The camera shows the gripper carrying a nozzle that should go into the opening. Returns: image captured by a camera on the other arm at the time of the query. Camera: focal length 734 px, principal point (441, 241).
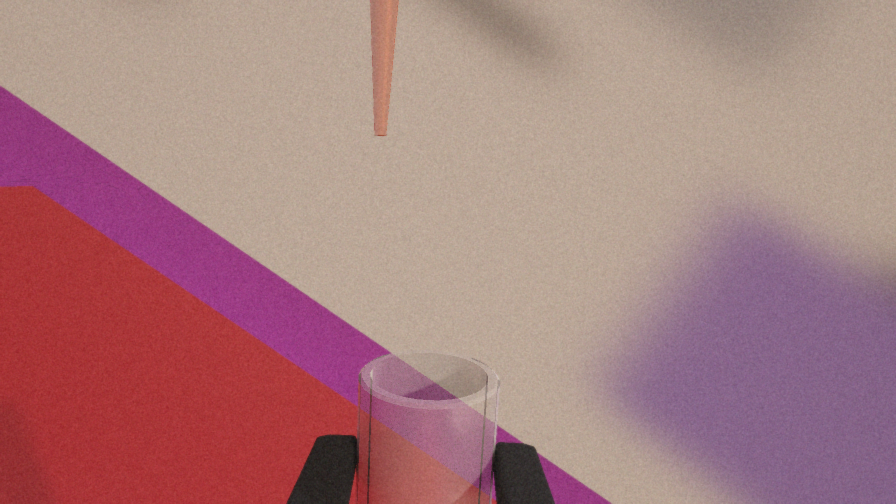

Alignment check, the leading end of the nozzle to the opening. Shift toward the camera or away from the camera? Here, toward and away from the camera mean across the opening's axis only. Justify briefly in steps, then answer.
Tip at (380, 135), opening at (429, 374)
Gap along the axis ≈ 27.5 mm
Pushed straight in, it lands at (374, 336)
Its miss has a component of 36.2 px away from the camera
Scale that way ≈ 2.89 px/mm
Offset = 36.2 / 2.89 = 12.5 mm
=> Toward
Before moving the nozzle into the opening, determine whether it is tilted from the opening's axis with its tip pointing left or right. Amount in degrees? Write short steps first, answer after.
Tip at (380, 135)
10 mm back along its center line: (382, 55)
If it were straight, that would be at (382, 55)
The difference has a component of 0.0 px left
At about 7.95 px/mm, that's 0.0 / 7.95 = 0.0 mm
Its back end leans asin(0.0 / 10) = 0° that way
=> 0 degrees
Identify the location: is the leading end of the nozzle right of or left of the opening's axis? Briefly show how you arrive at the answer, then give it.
Tip at (380, 135), opening at (429, 374)
Gap along the axis ≈ 27.5 mm
Pushed straight in, it lands at (374, 336)
Its miss has a component of 56.3 px left
Scale that way ≈ 7.73 px/mm
Offset = 56.3 / 7.73 = 7.3 mm
=> Left
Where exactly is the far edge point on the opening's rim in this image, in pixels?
(428, 352)
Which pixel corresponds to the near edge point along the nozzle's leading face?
(380, 135)
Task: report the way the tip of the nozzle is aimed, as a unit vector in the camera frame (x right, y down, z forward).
[-0.05, 0.97, 0.22]
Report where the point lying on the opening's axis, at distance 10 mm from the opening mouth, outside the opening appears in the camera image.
(433, 295)
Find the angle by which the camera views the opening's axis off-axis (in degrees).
67 degrees
